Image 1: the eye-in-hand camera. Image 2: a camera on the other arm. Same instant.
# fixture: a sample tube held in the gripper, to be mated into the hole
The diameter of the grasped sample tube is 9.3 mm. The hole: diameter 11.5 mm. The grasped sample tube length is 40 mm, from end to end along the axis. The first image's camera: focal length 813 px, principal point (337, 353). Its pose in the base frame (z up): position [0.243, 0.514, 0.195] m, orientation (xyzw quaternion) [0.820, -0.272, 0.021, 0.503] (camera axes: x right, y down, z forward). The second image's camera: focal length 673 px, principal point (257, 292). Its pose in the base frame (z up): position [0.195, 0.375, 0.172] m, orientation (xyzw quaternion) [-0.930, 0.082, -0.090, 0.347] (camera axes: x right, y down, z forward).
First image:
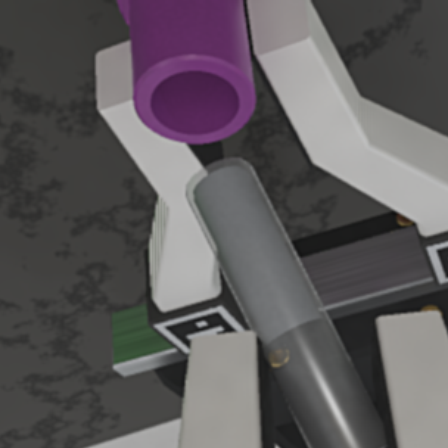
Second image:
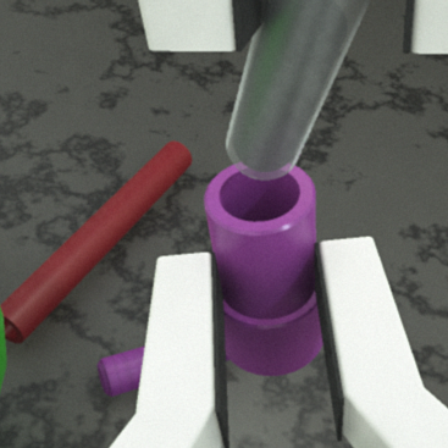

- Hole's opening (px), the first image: (195, 104)
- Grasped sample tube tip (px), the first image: (216, 177)
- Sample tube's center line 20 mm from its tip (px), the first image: (284, 313)
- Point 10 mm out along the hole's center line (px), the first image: (200, 164)
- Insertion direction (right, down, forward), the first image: [-0.14, -0.89, 0.44]
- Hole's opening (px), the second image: (259, 193)
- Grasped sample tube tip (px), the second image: (261, 150)
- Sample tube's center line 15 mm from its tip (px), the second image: (288, 73)
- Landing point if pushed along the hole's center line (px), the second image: (265, 207)
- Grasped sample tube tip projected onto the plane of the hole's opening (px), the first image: (210, 118)
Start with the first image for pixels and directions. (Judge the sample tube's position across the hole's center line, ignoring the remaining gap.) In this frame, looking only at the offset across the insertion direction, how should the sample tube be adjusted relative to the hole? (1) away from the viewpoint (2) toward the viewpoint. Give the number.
2
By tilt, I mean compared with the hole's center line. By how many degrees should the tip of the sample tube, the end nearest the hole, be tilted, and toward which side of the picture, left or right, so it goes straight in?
20° to the right
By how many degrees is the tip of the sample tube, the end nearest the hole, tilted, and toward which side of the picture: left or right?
20° to the left
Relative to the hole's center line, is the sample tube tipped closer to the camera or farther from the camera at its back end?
Farther
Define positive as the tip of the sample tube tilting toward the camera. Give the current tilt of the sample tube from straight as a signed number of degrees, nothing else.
13
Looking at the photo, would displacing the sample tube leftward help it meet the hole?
Yes
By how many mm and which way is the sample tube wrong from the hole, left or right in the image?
1.8 mm right
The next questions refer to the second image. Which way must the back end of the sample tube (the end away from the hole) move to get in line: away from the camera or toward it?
Away from the camera
